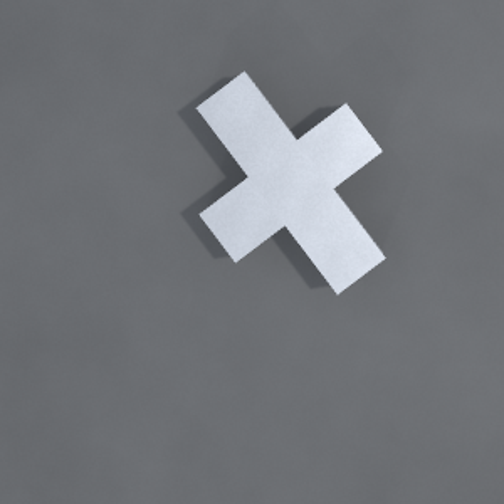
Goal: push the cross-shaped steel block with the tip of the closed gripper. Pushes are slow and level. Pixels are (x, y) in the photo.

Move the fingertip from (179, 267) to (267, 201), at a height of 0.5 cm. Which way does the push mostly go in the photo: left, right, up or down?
right

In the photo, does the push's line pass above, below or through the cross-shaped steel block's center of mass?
Through it

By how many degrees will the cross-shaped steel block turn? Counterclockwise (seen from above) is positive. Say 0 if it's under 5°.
0
